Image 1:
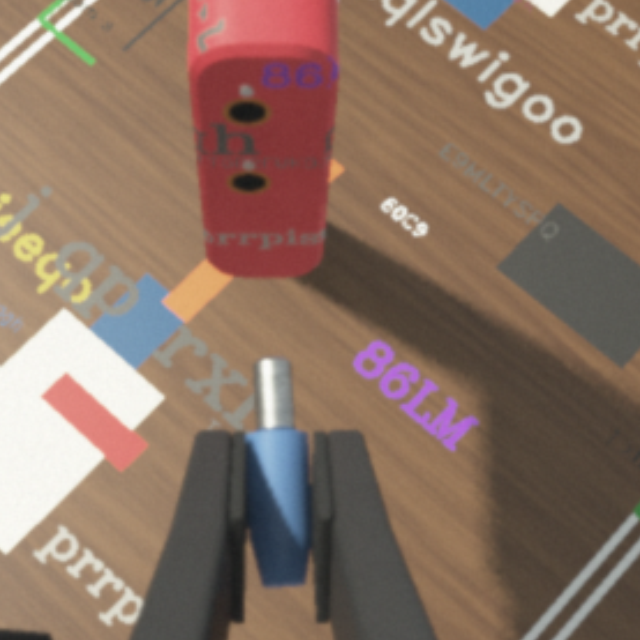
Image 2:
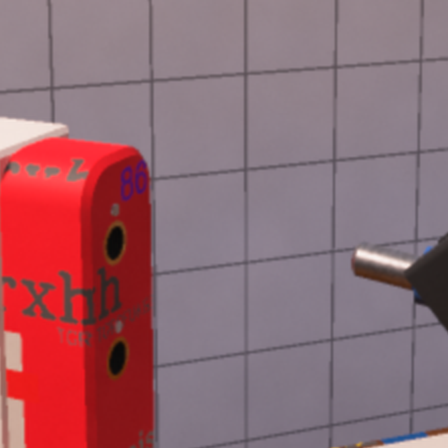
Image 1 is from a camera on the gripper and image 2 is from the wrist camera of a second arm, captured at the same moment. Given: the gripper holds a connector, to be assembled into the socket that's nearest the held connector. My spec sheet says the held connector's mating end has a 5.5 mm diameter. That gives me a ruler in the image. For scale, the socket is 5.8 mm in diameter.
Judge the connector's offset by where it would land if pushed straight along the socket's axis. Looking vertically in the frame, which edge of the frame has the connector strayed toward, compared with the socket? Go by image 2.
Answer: The top edge

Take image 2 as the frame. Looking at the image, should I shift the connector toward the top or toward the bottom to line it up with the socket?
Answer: Shift it toward the bottom of the image.

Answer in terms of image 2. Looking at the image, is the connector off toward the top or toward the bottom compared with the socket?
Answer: It's off toward the top of the image.

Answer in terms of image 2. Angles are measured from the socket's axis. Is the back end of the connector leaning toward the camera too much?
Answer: No

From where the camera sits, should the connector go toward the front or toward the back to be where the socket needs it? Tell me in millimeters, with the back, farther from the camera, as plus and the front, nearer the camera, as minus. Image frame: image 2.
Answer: -2.7 mm

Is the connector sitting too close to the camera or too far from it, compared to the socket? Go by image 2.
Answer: Too far

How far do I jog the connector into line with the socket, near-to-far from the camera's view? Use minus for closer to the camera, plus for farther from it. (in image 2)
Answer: -2.7 mm

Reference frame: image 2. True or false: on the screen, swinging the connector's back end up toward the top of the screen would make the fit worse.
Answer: False

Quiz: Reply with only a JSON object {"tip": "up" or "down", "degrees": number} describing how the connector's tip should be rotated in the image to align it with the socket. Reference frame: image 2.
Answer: {"tip": "down", "degrees": 6}
